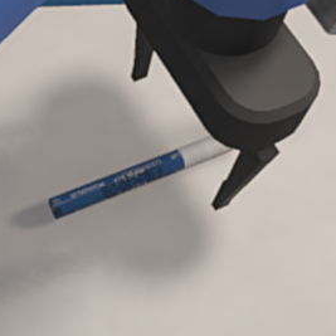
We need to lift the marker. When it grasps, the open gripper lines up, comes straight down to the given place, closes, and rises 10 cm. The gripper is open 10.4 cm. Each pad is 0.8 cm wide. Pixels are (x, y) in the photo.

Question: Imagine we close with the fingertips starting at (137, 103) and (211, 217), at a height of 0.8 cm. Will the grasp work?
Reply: Yes
